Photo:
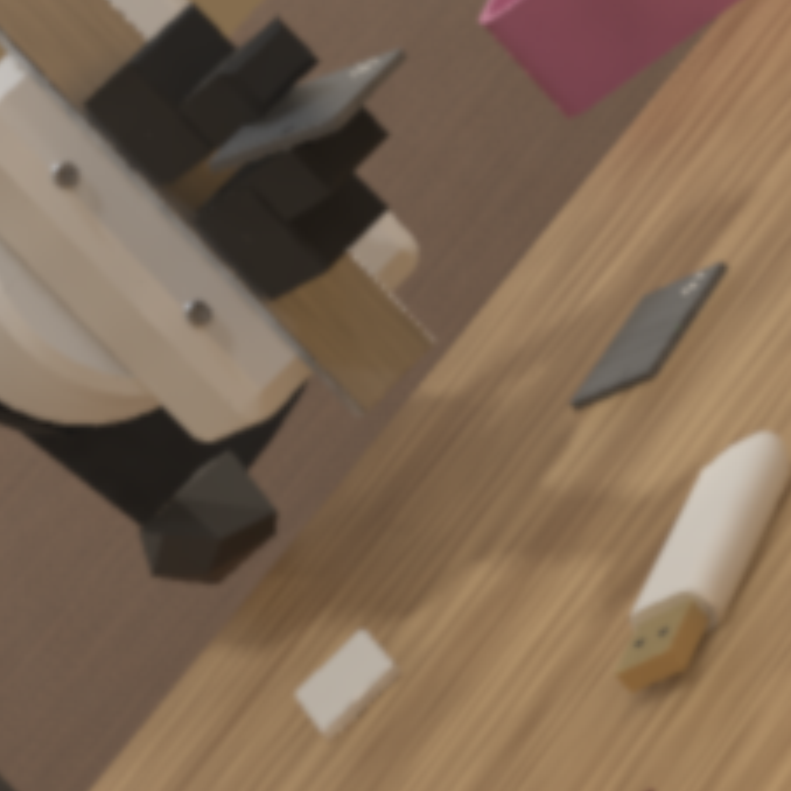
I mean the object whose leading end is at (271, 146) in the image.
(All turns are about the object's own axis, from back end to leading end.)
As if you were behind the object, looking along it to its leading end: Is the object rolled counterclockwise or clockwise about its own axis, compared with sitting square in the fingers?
counterclockwise

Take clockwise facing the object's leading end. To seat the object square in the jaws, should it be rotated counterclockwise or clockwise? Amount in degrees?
19 deg counterclockwise

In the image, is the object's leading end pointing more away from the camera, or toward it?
toward
